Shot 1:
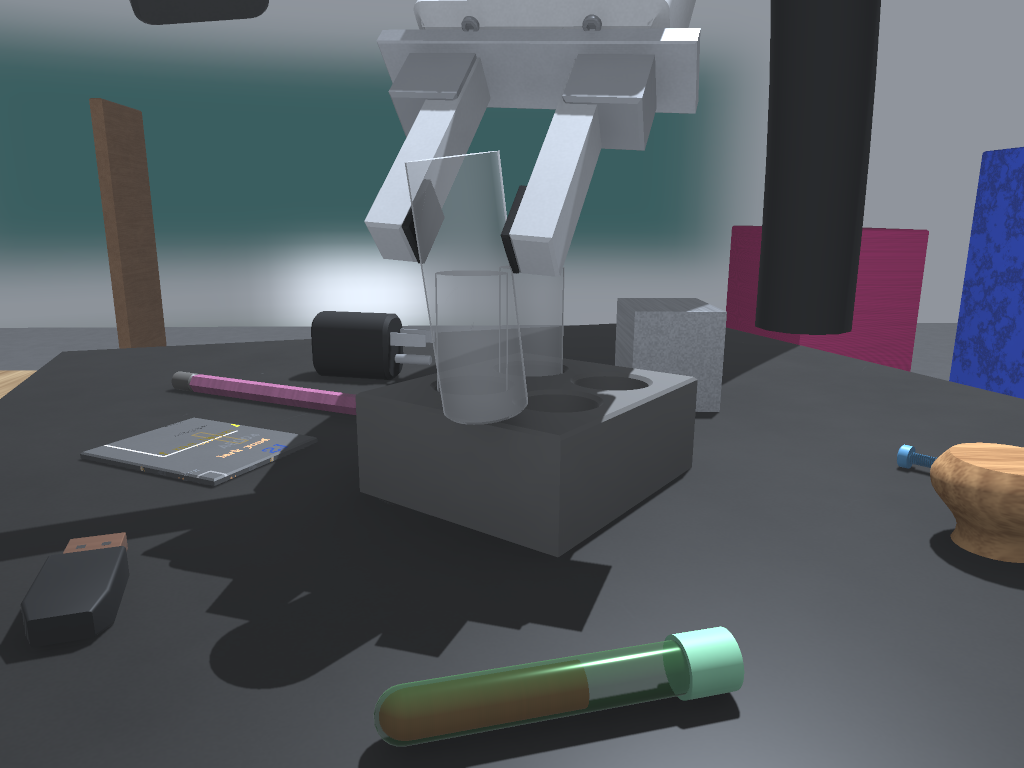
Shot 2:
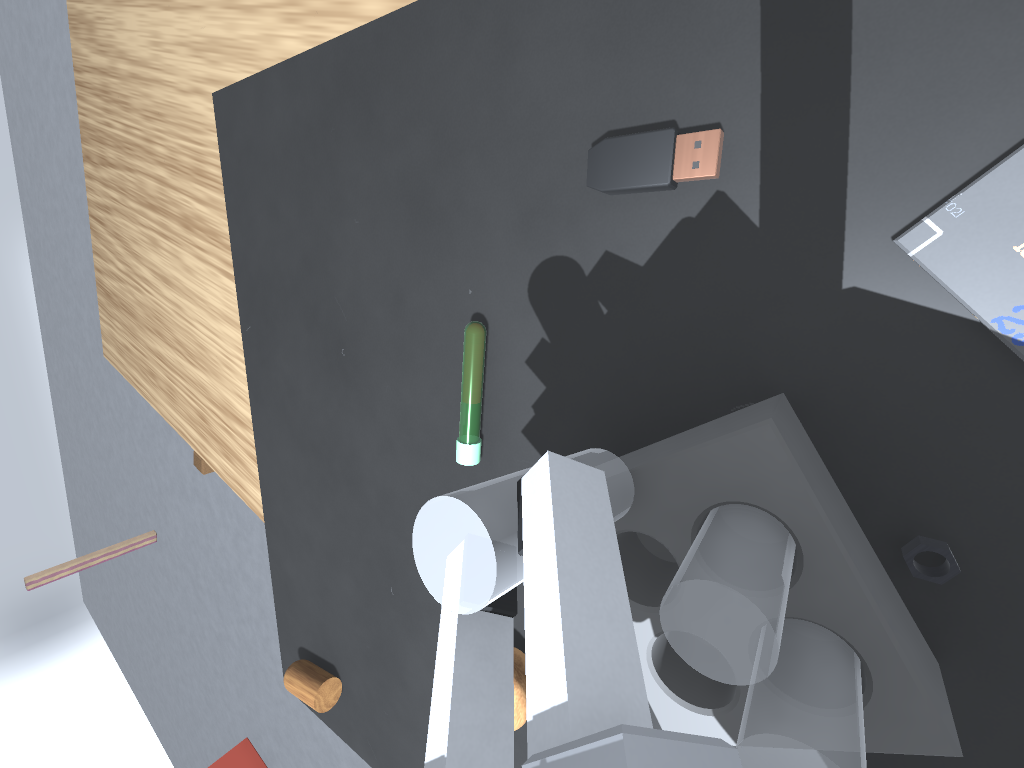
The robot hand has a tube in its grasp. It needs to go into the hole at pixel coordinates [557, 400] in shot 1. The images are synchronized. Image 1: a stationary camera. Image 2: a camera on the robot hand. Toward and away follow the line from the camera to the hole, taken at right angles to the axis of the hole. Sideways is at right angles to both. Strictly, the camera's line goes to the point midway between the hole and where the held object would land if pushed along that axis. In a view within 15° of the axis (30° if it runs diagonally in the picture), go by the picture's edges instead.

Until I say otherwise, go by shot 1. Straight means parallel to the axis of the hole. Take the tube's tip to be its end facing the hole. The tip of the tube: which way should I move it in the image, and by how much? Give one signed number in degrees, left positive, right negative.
7°

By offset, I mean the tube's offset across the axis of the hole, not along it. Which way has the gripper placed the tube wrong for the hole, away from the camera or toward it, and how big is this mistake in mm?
Toward the camera, 21.0 mm.

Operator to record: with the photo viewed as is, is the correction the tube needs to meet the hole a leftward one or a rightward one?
Rightward

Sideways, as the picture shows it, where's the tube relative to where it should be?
Too far left

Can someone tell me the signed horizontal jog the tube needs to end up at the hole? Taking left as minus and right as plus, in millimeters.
+19.1 mm

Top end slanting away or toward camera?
toward

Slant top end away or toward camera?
away
